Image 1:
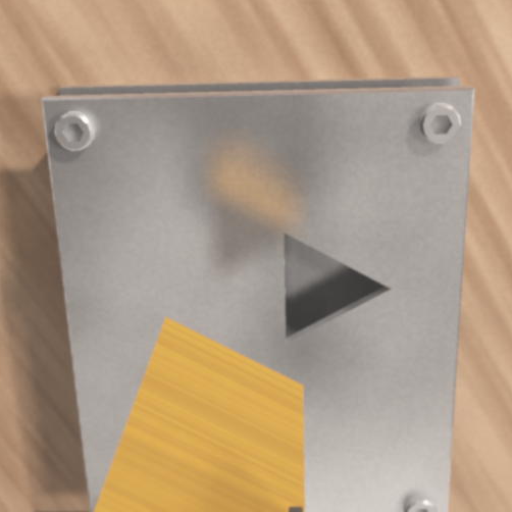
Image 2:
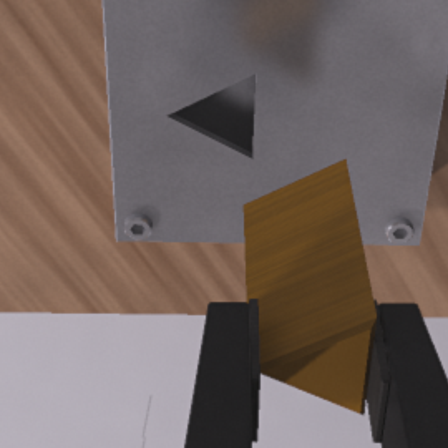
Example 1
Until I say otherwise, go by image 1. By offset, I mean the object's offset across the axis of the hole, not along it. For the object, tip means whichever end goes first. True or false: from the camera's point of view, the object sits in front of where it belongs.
False

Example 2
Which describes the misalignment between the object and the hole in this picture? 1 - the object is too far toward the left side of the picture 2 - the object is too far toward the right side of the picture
1

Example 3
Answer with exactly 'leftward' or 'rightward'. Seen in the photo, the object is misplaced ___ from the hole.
leftward
